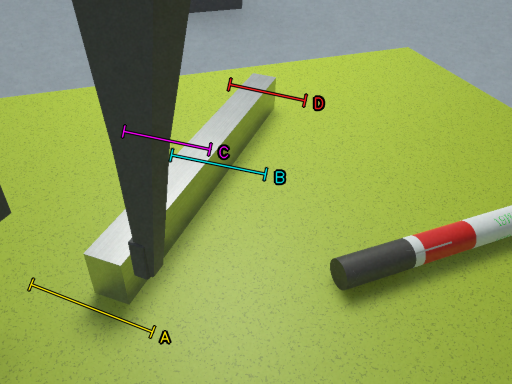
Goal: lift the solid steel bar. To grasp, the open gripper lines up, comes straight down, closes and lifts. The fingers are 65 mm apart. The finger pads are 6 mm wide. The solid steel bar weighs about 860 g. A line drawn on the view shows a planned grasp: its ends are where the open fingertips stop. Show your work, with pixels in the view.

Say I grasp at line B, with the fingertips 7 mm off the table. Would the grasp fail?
Open fingertips: [171, 155] and [265, 174]
Way in: clear.
The fingers overlap it by 20 mm from their tips.
Width at the pads: 19 mm
Once gripped, the pads press on it head-on.
Weight: about 860 g
Center of mass: [207, 159], 6 mm horizontally from the middle of where it's gripped
The pads can hold that.
Answer: No
